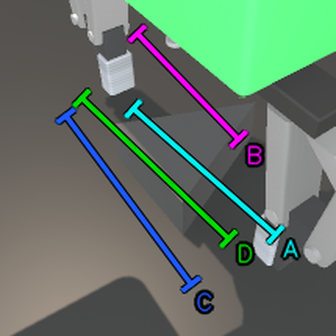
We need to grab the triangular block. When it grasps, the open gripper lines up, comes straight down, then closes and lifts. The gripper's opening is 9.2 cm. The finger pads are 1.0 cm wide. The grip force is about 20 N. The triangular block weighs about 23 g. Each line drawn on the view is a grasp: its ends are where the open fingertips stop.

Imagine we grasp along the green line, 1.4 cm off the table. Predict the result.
It's held firmly, and lifts cleanly.
